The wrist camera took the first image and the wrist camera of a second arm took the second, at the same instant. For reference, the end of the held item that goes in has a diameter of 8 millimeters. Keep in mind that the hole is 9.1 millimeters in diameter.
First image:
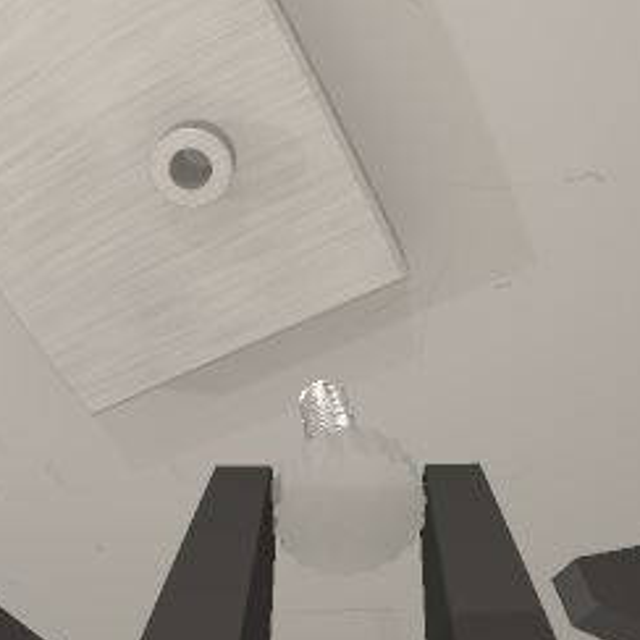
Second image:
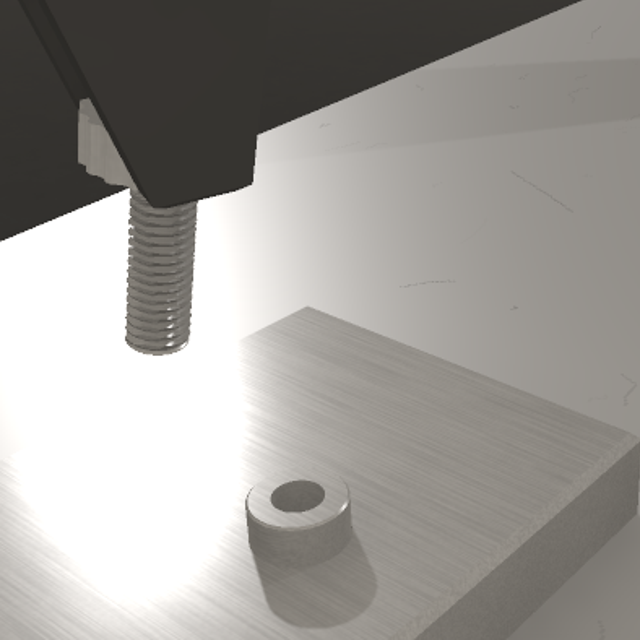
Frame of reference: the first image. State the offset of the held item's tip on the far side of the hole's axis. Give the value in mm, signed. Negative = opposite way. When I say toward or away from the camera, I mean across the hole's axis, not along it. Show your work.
The first image: tip at (323,401), hole at (190,169)
The second image: tip at (157,340), hole at (297,496)
Let g be the gap along the axis, d the offset away from the first image's camera, and s the offset to the right in the first image
s ≈ 30.2 mm
In the first image it looks 23.1 mm out along the axis: 0.33 g + 0.9 d - 0.3 s = 23.1
In the second image it looks 21.0 mm out along the axis: 0.81 g - 0.05 d - 0.58 s = 21.0
Solving: g = 48.7 mm, d = 17.9 mm
Answer: 17.9
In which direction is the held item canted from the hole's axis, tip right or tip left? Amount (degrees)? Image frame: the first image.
Left, 3 degrees
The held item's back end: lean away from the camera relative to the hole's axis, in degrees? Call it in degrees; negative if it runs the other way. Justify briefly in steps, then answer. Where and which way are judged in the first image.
Tip at (323,401)
30 mm back along its center line: (351,516)
If it were straight, that would be at (329,541)
The difference has a component of 25.5 px towards the camera
At about 5.77 px/mm, that's 25.5 / 5.77 = 4.4 mm
Its back end leans asin(4.4 / 30) = 8° that way, so its tip points away from the camera
Answer: -8
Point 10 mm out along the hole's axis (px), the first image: (182,184)
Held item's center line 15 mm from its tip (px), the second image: (162,232)
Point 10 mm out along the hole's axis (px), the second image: (293,446)
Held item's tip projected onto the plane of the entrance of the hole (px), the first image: (317,270)
